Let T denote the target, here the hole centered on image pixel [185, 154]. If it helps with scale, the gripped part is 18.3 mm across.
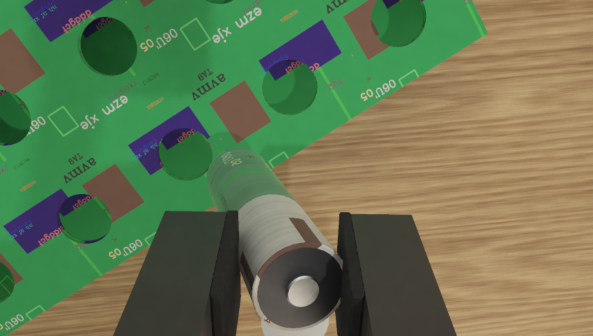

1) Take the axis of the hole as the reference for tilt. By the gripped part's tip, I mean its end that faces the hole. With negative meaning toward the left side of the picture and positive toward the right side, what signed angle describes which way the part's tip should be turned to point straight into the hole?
+12.0°
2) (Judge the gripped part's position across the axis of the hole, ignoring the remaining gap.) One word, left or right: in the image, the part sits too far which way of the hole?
right
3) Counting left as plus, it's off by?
-18.9 mm
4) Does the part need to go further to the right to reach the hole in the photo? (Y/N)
N
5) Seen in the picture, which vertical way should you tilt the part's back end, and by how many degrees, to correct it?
Up, 2.3°
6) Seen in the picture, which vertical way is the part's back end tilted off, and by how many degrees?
Down, 2.3°
